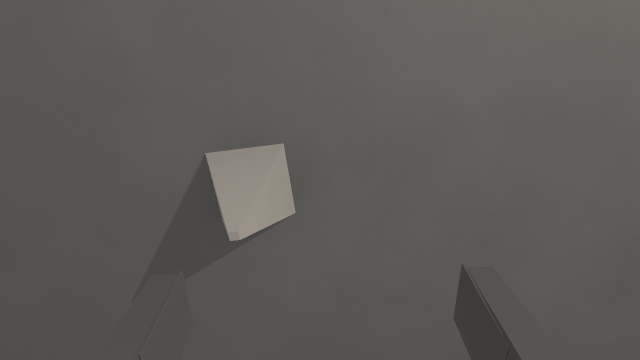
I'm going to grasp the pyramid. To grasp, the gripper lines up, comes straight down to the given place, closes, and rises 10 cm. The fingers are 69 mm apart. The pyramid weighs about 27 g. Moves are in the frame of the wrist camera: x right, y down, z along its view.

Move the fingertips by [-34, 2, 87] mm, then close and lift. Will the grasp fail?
Yes
